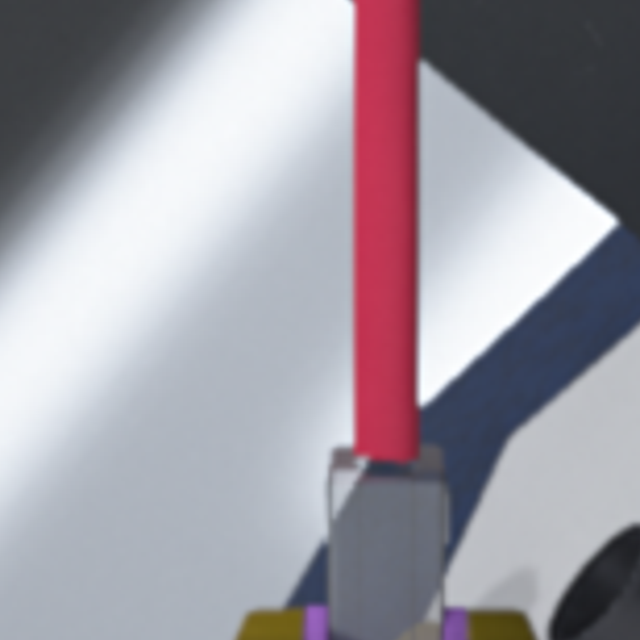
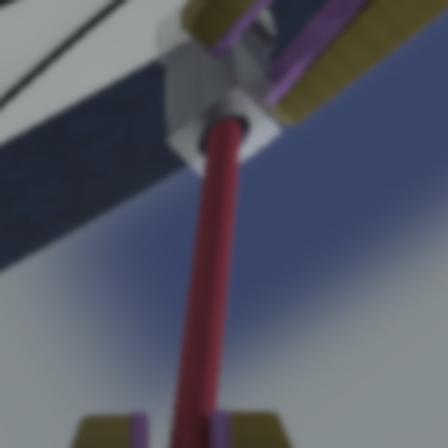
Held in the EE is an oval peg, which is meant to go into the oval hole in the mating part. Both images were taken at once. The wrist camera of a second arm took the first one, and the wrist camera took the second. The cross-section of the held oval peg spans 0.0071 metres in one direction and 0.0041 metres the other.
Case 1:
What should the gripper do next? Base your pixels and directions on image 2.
Tilt the oval peg's tail end 6.7° right and 4.9° to the near side, pivoting on its tip. Turn it 35.1° clockwise, as seen from its tail end. Then guide it straight in.
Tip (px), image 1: (386, 457)
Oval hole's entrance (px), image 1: (386, 464)
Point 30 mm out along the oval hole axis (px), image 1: (386, 77)
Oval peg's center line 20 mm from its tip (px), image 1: (386, 201)
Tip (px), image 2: (224, 139)
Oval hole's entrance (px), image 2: (223, 136)
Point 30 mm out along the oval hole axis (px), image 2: (236, 282)
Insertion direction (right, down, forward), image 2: [-0.03, -0.35, 0.93]
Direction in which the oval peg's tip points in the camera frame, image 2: [0.08, -0.44, 0.89]
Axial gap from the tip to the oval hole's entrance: 0.6 mm
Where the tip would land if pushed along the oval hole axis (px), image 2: (223, 136)
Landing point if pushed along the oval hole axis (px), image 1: (386, 464)
